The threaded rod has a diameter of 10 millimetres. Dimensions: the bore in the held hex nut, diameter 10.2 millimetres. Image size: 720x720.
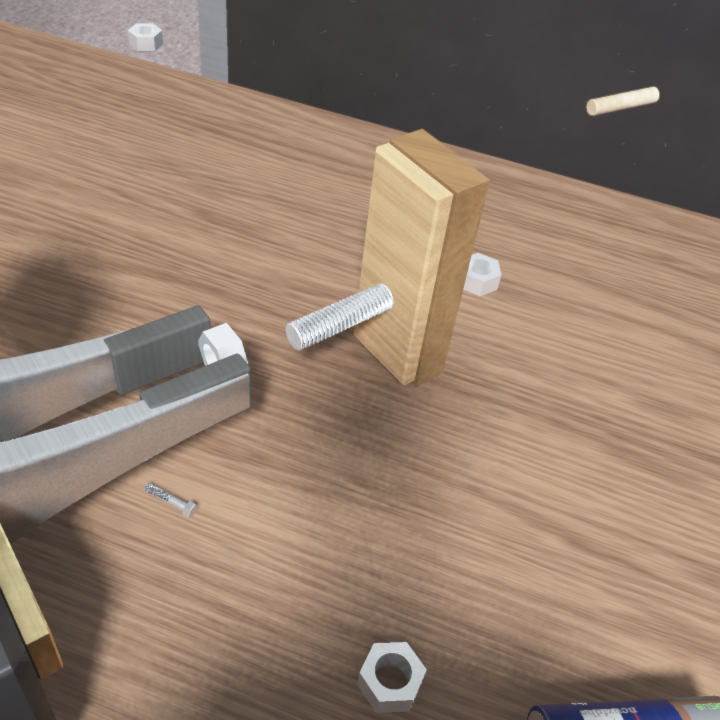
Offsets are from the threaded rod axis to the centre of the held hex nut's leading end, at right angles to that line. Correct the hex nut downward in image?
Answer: Yes
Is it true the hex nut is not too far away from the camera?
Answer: No
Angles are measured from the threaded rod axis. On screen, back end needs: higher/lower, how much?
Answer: Lower, 1.8°
